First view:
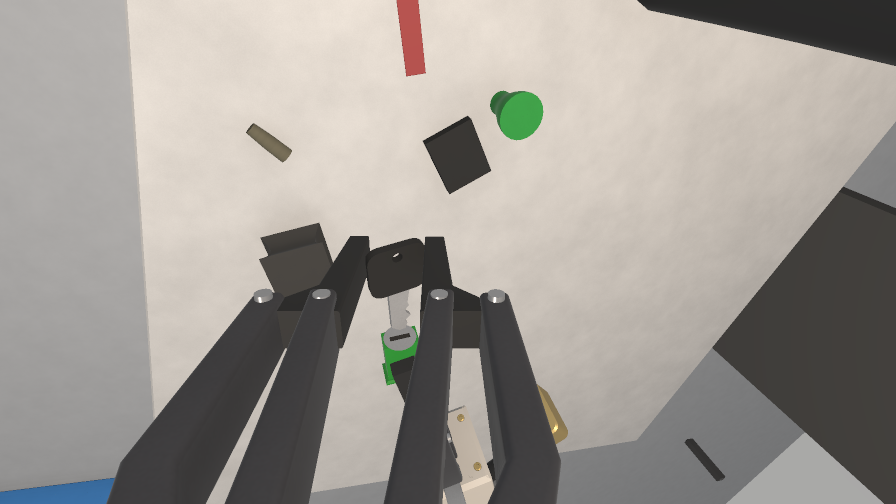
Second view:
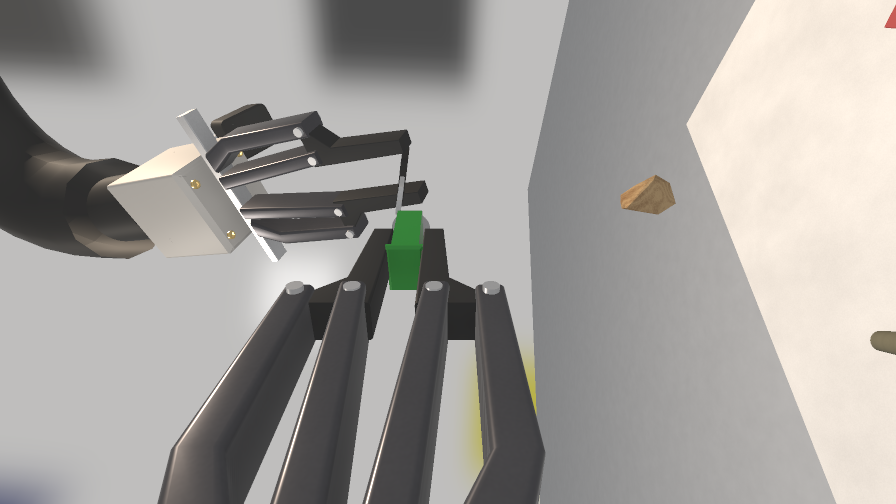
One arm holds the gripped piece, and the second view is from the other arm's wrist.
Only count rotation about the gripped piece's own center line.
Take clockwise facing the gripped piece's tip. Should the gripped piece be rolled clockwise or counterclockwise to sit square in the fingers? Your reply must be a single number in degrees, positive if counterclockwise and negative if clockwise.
+25.1
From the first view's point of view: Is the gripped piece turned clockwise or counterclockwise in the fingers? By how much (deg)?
counterclockwise, 25.1 deg
